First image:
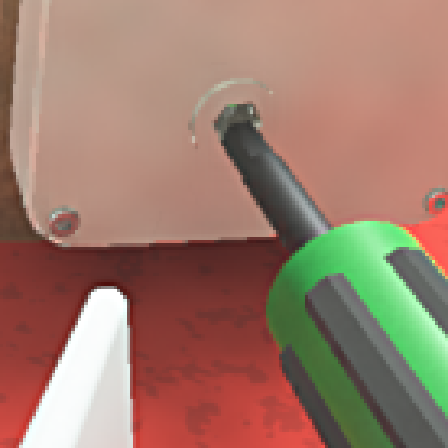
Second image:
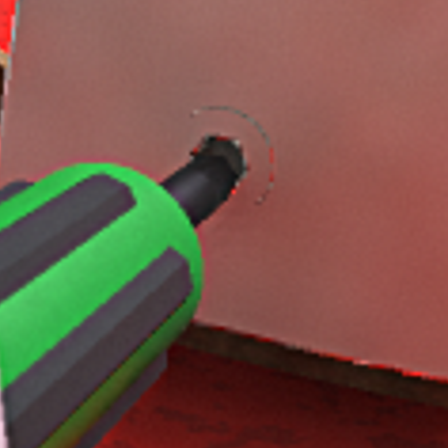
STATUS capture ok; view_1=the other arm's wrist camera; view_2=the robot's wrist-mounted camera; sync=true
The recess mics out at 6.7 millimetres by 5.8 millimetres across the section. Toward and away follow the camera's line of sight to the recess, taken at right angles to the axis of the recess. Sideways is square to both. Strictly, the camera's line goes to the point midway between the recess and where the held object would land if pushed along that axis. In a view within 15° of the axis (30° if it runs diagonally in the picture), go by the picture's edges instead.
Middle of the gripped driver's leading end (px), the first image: (239, 137)
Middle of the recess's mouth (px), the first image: (237, 124)
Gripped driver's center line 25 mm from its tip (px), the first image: (304, 231)
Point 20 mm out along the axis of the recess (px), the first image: (286, 195)
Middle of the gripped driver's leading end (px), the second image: (213, 176)
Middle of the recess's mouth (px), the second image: (218, 163)
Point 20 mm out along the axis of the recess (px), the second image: (168, 201)
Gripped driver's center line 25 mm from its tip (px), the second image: (148, 228)
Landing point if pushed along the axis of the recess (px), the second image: (217, 174)
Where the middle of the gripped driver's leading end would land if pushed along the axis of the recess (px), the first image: (236, 132)

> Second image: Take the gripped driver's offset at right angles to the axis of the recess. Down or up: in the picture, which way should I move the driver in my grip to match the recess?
up

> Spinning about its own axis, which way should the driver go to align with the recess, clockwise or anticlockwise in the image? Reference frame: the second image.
It should go clockwise.

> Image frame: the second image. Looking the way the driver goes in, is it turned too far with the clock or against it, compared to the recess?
Against it

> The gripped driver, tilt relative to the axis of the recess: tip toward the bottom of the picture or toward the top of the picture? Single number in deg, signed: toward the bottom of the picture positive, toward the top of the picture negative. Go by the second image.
0.0

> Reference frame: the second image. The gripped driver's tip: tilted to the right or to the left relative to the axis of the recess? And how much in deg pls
0.0 degrees
